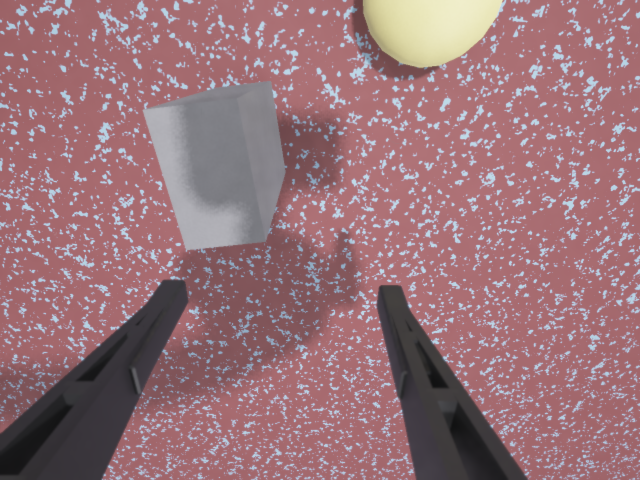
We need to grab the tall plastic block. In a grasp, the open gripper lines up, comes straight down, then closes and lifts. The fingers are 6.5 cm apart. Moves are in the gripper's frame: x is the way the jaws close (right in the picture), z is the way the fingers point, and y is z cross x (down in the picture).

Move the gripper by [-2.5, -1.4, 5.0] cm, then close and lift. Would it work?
Yes

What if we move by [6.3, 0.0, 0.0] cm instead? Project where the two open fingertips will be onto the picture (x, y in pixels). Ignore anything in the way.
[372, 296] and [558, 300]

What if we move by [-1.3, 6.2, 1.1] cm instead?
[183, 394] and [330, 397]

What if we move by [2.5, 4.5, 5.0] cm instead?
[277, 310] and [402, 313]

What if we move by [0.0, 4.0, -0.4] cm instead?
[197, 385] and [368, 388]

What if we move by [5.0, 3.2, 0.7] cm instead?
[329, 351] and [491, 354]

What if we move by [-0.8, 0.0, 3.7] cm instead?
[195, 241] and [345, 245]

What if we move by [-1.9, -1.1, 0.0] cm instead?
[125, 262] and [323, 267]

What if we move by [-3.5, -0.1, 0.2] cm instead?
[87, 282] and [276, 287]
